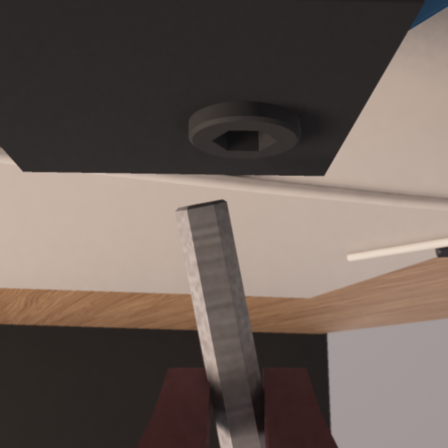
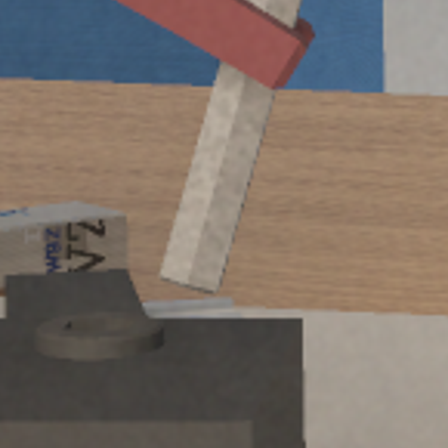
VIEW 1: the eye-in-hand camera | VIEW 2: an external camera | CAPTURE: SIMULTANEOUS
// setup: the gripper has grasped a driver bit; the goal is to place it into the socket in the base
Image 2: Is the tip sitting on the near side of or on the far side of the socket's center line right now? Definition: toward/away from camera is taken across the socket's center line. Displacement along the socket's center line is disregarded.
near side
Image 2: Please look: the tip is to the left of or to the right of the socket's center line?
right
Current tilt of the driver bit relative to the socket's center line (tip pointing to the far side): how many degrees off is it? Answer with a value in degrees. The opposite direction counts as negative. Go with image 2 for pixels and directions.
-9
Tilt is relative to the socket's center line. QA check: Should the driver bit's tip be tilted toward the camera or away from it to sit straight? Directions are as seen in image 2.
The tip should be tilted 9° away from the camera.
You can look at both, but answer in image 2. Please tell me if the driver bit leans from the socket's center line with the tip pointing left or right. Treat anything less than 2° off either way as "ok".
left
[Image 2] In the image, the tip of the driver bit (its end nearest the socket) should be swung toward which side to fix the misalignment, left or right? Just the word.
right
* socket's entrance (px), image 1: [244, 141]
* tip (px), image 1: [200, 203]
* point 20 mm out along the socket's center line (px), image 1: [245, 320]
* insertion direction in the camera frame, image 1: [0.00, -0.96, 0.29]
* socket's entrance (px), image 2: [99, 324]
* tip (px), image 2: [188, 287]
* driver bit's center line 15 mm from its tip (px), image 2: [230, 139]
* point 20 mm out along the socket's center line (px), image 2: [92, 125]
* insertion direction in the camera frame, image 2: [0.01, 0.99, 0.13]
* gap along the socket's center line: 5 mm
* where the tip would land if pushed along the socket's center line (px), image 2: [189, 335]
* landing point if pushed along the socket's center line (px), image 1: [201, 167]
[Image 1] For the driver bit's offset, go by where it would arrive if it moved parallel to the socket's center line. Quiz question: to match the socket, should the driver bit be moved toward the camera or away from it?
Toward it
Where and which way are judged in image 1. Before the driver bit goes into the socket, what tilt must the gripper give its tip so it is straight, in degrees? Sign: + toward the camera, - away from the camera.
-16°
